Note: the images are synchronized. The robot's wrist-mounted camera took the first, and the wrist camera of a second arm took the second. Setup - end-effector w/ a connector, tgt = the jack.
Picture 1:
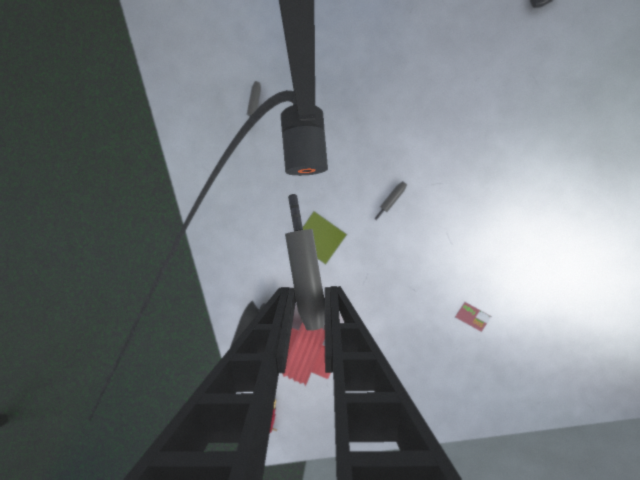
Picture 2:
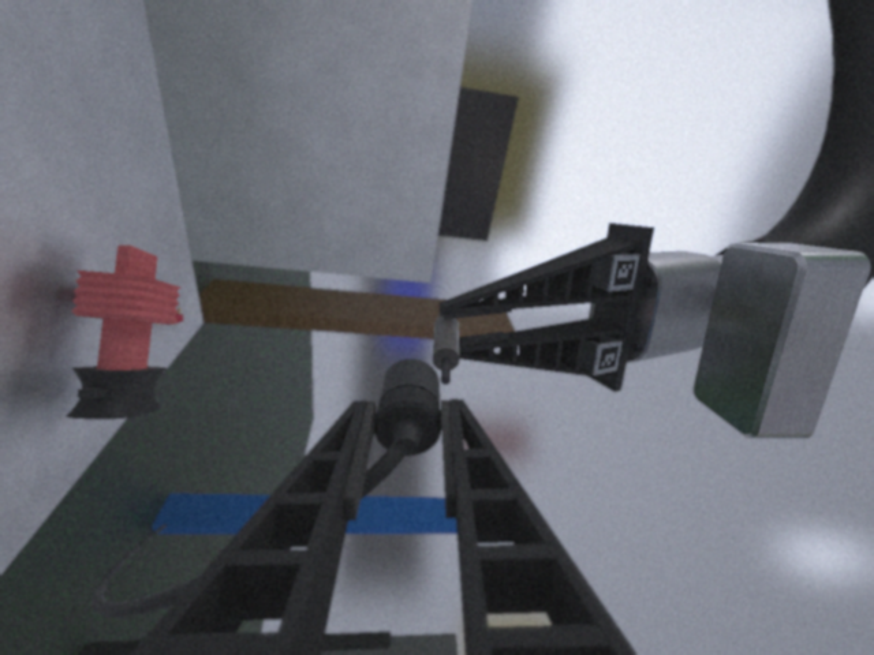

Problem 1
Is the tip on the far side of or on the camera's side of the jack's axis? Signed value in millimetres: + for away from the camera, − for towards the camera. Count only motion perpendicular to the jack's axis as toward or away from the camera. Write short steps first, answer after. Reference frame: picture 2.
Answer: Picture 2: tip at x=445, y=381, jack at x=411, y=383
Picture 1: tip at x=292, y=194, jack at x=306, y=170
Let g be the gap along the axis, d the offset away from picture 2's camera, and s the offset to the right in picture 2
s ≈ 11.2 mm
In picture 2 it looks 1.6 mm out along the axis: 0.52 g - 0.85 d + 0.07 s = 1.6
In picture 1 it looks 8.2 mm out along the axis: 0.97 g + 0.01 d - 0.22 s = 8.2
Solving: g = 10.9 mm, d = 5.7 mm
=> +5.7
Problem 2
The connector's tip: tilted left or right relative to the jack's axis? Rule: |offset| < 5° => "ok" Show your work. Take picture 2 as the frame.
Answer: Tip at x=445, y=381
30 mm back along its center line: x=446, y=339
If it were straight, that would be at x=442, y=344
The difference has a component of 3.2 px right
At about 2.41 px/mm, that's 3.2 / 2.41 = 1.3 mm
Its rear end leans asin(1.3 / 30) = 2° that way, so its tip points left
=> ok
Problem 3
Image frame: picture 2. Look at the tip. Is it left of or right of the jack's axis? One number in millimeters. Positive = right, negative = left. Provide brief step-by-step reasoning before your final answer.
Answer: Tip at x=445, y=381, jack at x=411, y=383
Gap along the axis ≈ 11.0 mm
Pushed straight in, it lands at x=446, y=399
Its miss has a component of 35.3 px right
Scale that way ≈ 3.15 px/mm
Offset = 35.3 / 3.15 = 11.2 mm
=> +11.2
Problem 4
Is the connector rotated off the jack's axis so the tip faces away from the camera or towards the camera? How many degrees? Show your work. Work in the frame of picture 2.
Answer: Tip at x=445, y=381
30 mm back along its center line: x=446, y=339
If it were straight, that would be at x=442, y=344
The difference has a component of 5.6 px towards the camera
At about 2.19 px/mm, that's 5.6 / 2.19 = 2.6 mm
Its rear end leans asin(2.6 / 30) = 5° that way, so its tip points away from the camera
=> 5° away
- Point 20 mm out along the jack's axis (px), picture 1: x=310, y=219
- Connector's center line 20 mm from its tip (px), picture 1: x=301, y=247
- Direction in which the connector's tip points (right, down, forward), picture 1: [-0.17, -0.98, 0.03]
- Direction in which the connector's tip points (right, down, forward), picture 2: [-0.03, 0.47, -0.88]
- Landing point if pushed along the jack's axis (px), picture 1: x=289, y=165
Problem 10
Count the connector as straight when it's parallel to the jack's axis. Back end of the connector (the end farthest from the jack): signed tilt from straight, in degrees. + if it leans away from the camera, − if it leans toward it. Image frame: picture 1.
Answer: -3°
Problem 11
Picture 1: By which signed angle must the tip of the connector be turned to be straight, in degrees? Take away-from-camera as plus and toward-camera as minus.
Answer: -3°
